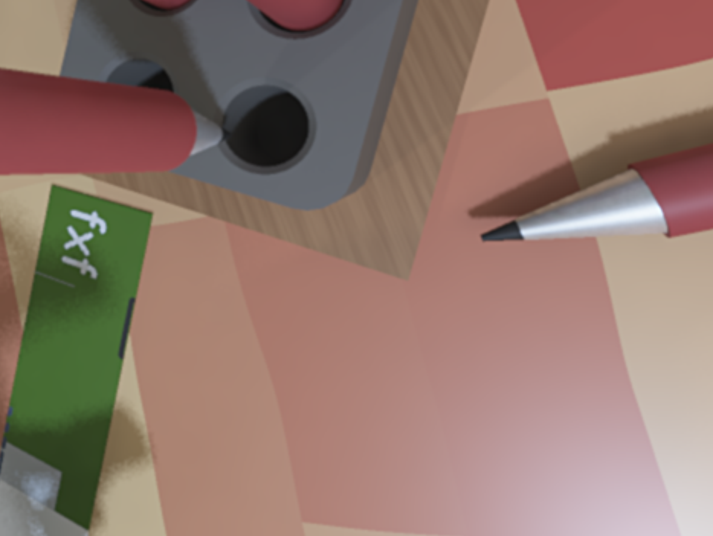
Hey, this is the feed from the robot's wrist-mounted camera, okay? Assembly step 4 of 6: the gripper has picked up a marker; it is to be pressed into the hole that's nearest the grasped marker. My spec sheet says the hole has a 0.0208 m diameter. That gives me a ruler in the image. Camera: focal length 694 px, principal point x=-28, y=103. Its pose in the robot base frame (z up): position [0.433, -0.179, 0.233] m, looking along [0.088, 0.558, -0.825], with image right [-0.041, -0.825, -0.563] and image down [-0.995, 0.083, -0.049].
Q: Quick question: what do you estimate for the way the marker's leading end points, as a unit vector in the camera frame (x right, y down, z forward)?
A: [0.70, 0.06, 0.71]

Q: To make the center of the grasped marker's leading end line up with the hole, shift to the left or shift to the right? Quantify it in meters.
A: right, 0.0083 m

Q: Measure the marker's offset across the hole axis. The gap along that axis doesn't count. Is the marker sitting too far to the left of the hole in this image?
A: Yes

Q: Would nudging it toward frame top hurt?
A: No

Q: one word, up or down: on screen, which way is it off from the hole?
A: down

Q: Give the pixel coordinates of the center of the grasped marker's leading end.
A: x=227, y=134

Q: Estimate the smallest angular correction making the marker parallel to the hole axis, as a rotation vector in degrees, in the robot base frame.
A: [10, -1, 0]

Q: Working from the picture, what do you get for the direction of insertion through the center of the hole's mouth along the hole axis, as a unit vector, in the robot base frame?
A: [0.00, 0.00, -1.00]

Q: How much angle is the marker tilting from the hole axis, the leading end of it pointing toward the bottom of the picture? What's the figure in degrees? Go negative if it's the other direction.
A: 1

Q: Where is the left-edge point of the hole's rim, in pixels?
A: x=220, y=126

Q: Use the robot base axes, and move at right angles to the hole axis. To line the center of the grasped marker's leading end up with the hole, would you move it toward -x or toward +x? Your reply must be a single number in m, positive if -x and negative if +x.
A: -0.0018

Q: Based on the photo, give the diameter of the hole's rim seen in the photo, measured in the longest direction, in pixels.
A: 88 px

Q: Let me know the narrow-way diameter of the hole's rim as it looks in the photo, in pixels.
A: 82 px

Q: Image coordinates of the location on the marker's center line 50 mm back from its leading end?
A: x=118, y=128

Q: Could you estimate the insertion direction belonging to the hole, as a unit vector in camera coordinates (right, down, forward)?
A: [0.56, 0.05, 0.82]

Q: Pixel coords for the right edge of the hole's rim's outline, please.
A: x=308, y=125

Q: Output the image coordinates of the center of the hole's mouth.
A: x=262, y=125

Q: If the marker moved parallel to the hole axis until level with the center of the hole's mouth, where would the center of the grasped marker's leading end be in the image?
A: x=228, y=134

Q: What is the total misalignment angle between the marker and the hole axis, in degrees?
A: 11 degrees
